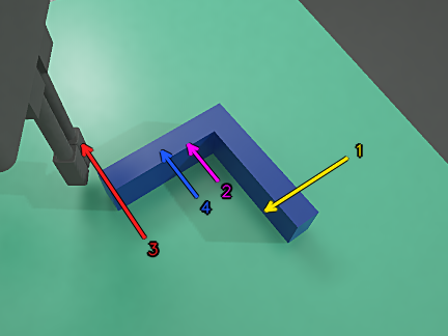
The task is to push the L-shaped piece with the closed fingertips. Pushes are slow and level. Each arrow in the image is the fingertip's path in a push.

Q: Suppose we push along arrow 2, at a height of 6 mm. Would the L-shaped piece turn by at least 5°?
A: No.
